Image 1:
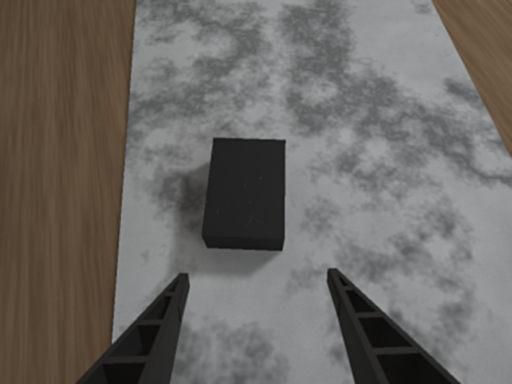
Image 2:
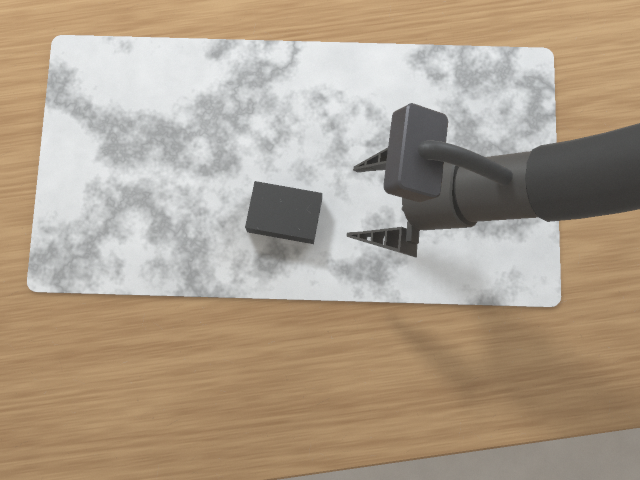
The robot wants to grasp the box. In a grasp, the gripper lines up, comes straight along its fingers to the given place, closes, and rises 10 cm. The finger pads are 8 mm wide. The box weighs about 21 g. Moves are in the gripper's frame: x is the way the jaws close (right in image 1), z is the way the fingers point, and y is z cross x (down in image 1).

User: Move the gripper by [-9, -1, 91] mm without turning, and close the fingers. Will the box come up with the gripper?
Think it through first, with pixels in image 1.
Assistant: Open fingertips: [197, 194] and [287, 191]
Their height above the table: 6 mm
Way in: clear.
The fingers overlap it by 33 mm from their tips.
Width at the pads: 50 mm
Once gripped, the pads press on it head-on.
Weight: about 21 g
Center of mass: [247, 193]
The pads can hold that.
Answer: Yes.

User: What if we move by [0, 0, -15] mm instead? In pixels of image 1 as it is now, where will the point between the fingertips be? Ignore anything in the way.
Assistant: [258, 300]

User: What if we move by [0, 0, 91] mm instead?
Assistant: [256, 194]
